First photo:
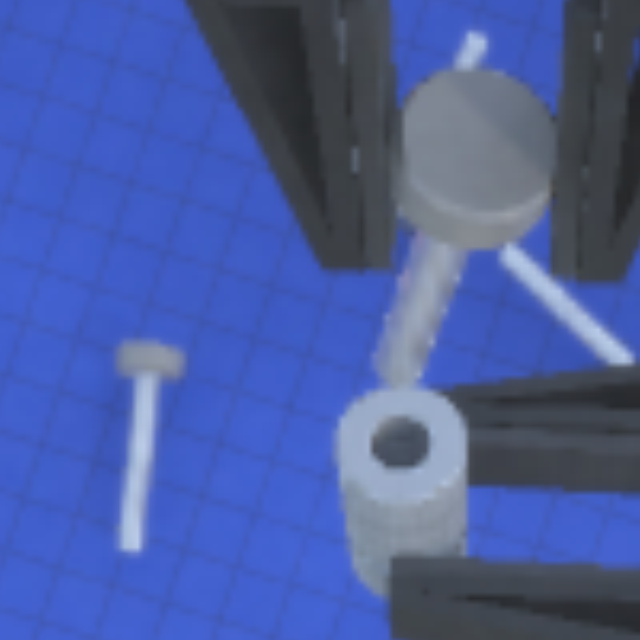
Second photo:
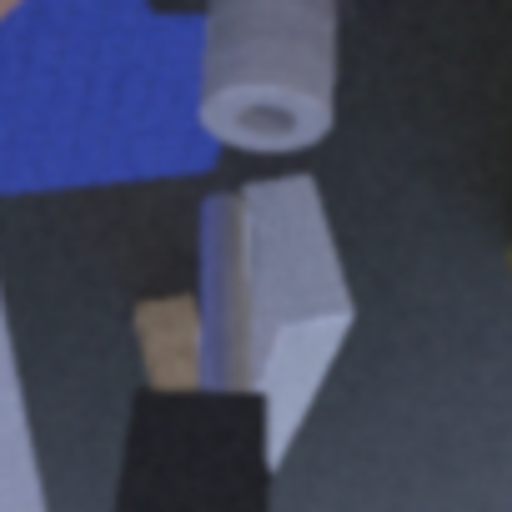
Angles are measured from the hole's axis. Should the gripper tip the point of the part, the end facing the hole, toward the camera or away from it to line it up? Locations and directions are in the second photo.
Toward the camera
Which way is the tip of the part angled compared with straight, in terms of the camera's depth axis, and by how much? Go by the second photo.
Away from the camera, 11°
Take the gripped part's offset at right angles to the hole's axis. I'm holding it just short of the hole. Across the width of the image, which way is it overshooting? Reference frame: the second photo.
To the left.
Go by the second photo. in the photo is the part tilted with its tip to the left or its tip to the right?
left
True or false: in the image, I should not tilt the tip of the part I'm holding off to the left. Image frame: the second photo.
True
